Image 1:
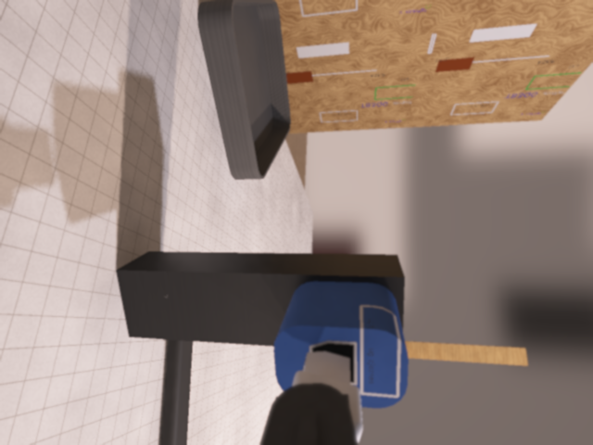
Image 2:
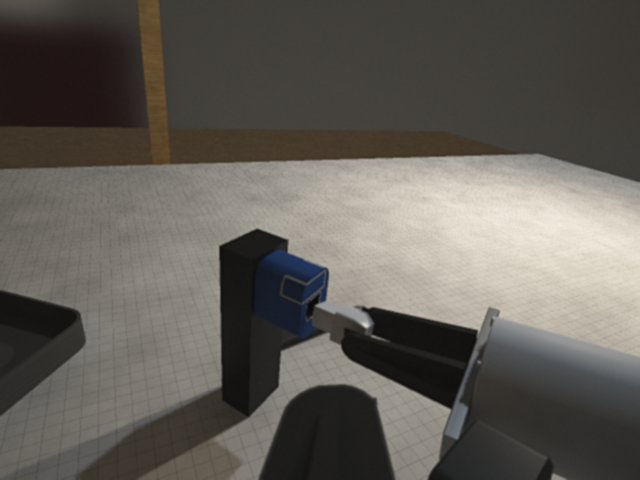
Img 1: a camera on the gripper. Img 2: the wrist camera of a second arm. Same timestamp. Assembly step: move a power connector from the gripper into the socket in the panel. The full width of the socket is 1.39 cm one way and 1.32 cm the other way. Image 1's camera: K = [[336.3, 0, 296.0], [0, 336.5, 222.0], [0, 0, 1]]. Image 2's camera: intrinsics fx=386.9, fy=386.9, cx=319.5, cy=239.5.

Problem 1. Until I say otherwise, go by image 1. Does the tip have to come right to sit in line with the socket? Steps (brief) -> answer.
Tip at (323, 370), socket at (333, 362)
Gap along the axis ≈ 3.9 mm
Pushed straight in, it lands at (325, 362)
Its miss has a component of 8.2 px left
Scale that way ≈ 3.2 px/mm
Offset = 8.2 / 3.2 = 2.6 mm
Answer: yes
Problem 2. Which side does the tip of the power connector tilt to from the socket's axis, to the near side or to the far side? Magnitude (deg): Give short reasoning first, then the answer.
If it were straight, the power connector would be seen about 39° from end-on
It's seen about 37° from end-on
Its rear end leans 39 - 37 = 2° to the near side, so its tip points to the far side
Answer: far side, 2°
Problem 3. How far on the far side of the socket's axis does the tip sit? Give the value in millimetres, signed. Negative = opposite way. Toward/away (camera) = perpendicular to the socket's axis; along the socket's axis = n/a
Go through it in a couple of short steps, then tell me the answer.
Image 1: tip at (323, 370), socket at (333, 362)
Image 2: tip at (318, 313), socket at (312, 307)
Let g be the gap along the axis, d the offset away from image 1's camera, and s the offset to the right in image 1
s ≈ -2.6 mm
In image 1 it looks 2.7 mm out along the axis: 0.61 g + 0.79 d + 0.01 s = 2.7
In image 2 it looks 4.3 mm out along the axis: 0.92 g + 0.33 d - 0.21 s = 4.3
Solving: g = 3.9 mm, d = 0.4 mm
Answer: 0.4
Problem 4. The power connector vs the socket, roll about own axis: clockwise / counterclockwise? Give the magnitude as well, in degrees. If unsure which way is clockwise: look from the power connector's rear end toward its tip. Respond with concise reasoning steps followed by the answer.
Across its tip, its midline runs from (303, 364) to (344, 376)
Matched to the socket, that would run from (303, 369) to (344, 371)
So it's rolled about 15° clockwise
Answer: clockwise, 15°
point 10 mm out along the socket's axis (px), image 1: (330, 385)
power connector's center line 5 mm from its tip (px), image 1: (322, 381)
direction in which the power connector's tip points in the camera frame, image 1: [0.13, -0.22, 0.97]
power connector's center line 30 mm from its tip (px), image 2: (364, 333)
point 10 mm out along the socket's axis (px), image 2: (327, 313)
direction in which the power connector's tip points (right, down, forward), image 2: [-0.84, -0.27, 0.48]
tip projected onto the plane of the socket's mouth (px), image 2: (312, 310)
